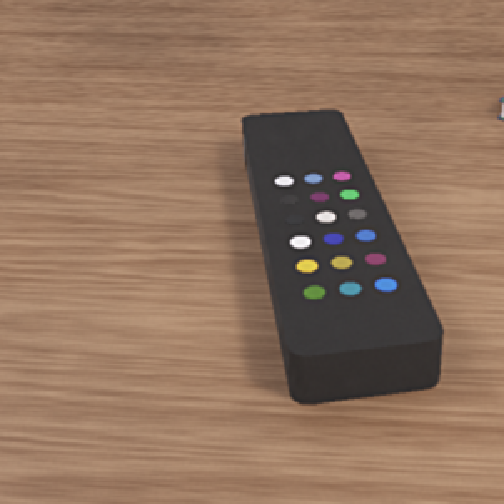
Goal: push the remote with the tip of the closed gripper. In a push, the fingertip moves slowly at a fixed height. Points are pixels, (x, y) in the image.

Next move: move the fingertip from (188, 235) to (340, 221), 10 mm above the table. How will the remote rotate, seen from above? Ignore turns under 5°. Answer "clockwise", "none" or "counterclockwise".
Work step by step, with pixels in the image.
In the image, it goes mostly right.
The center of mass is at (321, 223).
The push's line passes through the center of mass.
Pushing right, through the center of mass, slides it with almost no turn.
Answer: none
